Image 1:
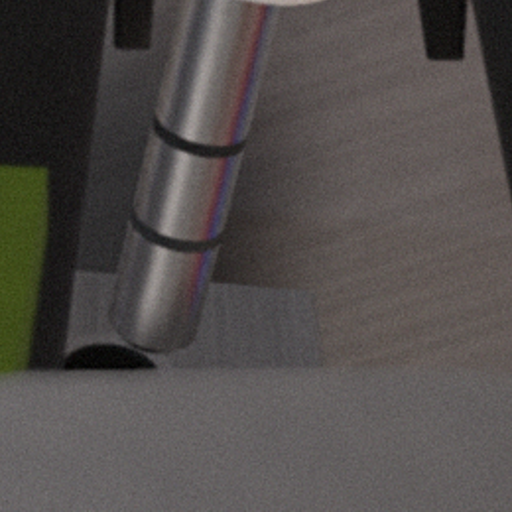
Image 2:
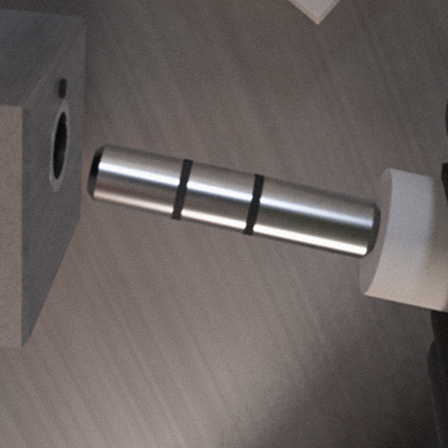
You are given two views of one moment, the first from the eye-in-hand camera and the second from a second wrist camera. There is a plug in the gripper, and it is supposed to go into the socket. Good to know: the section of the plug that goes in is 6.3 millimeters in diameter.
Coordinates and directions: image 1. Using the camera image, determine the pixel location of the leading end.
[149, 334]
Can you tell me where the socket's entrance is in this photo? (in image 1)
[110, 372]
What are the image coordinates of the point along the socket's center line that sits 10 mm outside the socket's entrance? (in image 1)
[119, 252]
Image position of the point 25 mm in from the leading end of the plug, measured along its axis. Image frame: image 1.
[225, 23]
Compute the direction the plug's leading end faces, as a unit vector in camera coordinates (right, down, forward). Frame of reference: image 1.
[-0.15, 0.91, 0.38]
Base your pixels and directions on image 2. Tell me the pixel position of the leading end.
[92, 170]
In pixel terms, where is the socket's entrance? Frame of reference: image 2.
[59, 145]
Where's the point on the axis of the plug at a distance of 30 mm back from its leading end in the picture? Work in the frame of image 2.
[375, 230]
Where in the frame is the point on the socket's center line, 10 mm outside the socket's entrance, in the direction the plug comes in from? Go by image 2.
[157, 155]
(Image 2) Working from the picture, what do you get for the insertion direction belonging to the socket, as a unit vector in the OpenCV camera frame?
[-1.00, -0.09, 0.02]
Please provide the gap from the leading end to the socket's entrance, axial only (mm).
3.4 mm
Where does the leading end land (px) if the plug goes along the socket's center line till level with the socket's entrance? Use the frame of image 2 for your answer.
[59, 167]
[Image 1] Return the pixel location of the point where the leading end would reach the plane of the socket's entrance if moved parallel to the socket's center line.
[145, 374]
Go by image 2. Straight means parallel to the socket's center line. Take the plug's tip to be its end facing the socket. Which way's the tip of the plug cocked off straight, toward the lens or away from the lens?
Toward
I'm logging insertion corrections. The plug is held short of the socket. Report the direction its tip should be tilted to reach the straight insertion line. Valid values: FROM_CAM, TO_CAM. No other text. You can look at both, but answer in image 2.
FROM_CAM
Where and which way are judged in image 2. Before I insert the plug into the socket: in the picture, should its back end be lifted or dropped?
Lifted
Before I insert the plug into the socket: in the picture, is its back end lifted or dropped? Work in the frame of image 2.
Dropped
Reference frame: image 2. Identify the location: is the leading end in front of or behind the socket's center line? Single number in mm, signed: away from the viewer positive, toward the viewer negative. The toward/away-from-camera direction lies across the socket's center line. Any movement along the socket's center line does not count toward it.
1.3
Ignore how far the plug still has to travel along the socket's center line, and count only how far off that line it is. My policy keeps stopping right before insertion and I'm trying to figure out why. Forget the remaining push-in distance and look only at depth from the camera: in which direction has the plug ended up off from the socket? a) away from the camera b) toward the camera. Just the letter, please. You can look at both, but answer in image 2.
a
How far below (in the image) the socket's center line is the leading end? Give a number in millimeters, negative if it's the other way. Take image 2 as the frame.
2.2
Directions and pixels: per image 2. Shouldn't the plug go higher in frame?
Yes
